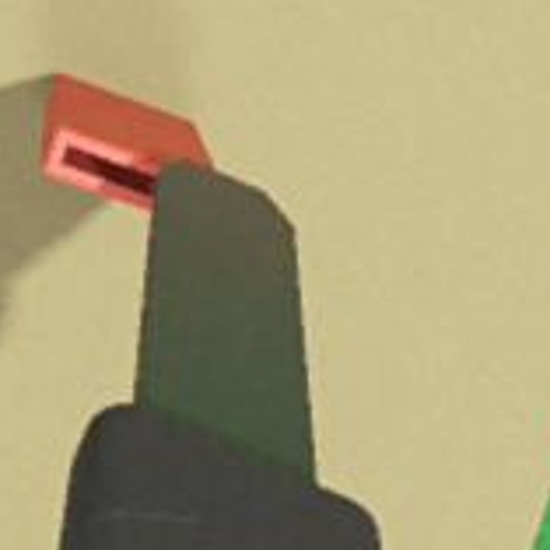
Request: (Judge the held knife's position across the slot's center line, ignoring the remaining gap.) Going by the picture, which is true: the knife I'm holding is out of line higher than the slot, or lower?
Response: higher
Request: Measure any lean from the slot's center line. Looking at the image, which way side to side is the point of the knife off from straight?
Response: Right
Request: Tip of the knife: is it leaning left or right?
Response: Right.
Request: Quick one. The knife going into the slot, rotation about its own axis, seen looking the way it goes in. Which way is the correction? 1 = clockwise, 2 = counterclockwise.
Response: 2
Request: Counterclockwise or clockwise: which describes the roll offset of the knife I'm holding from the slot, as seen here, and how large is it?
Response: Clockwise, 3°.
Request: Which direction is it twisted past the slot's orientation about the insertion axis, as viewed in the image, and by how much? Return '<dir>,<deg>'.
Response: clockwise,3
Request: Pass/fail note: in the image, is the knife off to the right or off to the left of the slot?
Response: Off to the right
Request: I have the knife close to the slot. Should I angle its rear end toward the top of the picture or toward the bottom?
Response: Top
